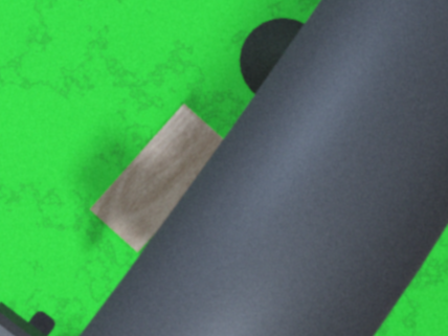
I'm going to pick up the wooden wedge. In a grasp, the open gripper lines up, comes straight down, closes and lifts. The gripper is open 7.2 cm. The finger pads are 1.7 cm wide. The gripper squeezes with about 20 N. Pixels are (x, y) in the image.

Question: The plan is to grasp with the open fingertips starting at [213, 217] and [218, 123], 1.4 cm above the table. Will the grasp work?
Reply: No.
